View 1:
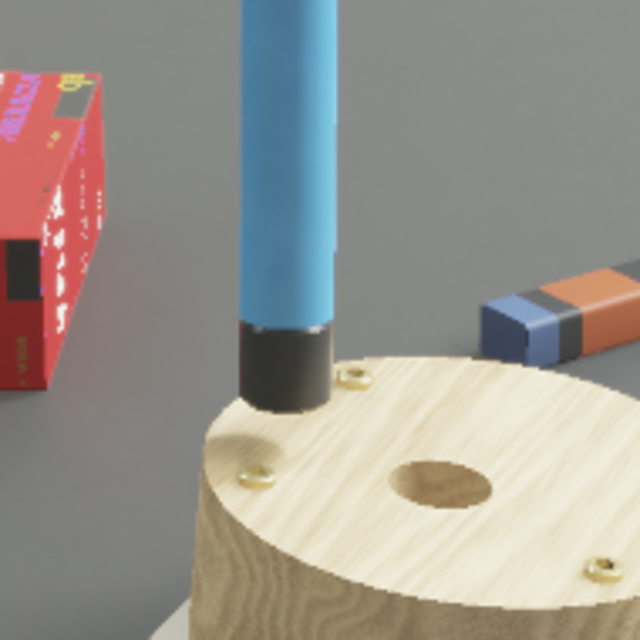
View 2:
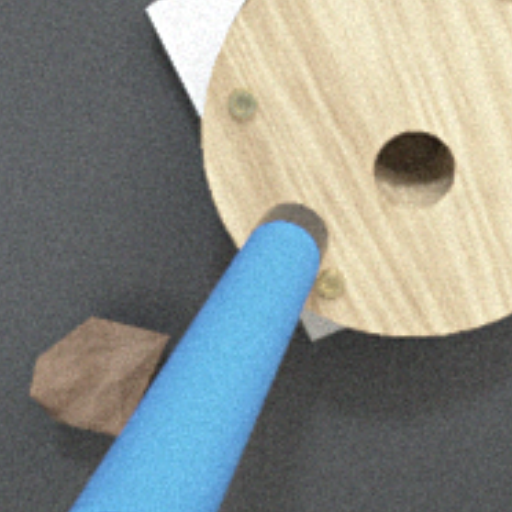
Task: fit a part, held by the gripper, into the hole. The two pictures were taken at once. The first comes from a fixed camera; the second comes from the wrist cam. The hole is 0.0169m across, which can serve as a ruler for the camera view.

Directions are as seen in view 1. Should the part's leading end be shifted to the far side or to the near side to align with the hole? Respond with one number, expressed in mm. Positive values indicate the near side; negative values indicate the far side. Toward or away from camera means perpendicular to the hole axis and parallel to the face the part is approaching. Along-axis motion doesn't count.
9
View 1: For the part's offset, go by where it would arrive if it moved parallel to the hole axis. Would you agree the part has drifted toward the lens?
No
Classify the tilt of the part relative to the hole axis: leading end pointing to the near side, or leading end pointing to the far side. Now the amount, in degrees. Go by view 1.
Near side, 6°
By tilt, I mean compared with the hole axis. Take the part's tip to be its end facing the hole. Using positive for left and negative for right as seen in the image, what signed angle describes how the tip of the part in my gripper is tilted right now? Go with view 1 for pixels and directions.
-5°
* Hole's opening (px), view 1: x=440, y=484
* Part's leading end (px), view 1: x=285, y=401
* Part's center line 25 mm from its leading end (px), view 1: x=287, y=252
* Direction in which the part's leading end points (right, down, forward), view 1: [0.00, 0.93, 0.37]
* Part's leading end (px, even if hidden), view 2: x=292, y=236
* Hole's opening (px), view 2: x=414, y=170
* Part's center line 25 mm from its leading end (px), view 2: x=271, y=277
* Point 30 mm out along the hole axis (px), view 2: x=427, y=213
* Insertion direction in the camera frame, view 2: [-0.01, -0.28, 0.96]
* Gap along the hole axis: 8 mm
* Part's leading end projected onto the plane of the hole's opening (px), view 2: x=293, y=225
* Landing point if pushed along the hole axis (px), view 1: x=281, y=443
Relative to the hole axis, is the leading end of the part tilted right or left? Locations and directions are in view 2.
Right
